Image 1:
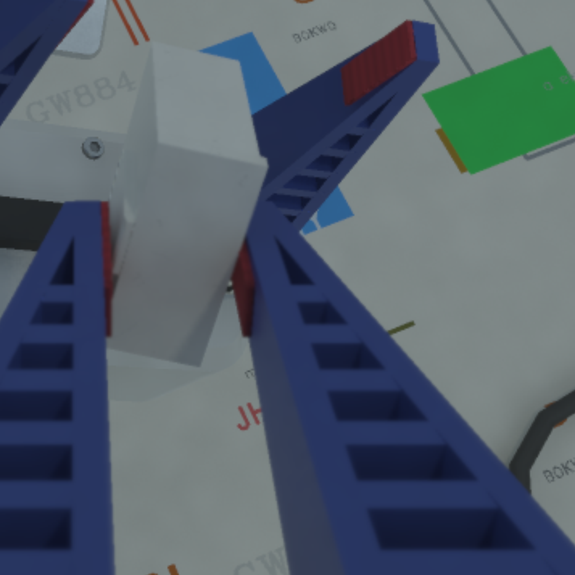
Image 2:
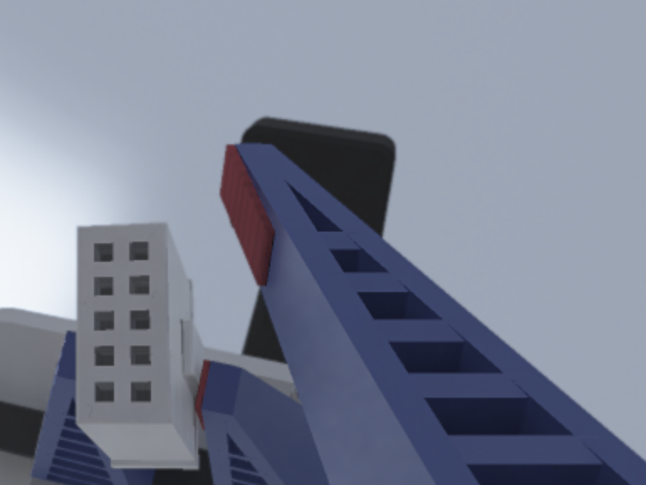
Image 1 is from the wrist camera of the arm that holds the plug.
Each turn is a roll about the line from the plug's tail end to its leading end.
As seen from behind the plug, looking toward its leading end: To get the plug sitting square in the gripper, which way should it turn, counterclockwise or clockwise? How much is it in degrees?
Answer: 12.9° counterclockwise
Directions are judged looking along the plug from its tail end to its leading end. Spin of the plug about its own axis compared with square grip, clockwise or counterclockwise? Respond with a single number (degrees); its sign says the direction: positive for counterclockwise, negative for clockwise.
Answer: -12.9
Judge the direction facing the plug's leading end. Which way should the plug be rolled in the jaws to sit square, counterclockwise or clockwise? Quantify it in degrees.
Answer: 12.9° clockwise
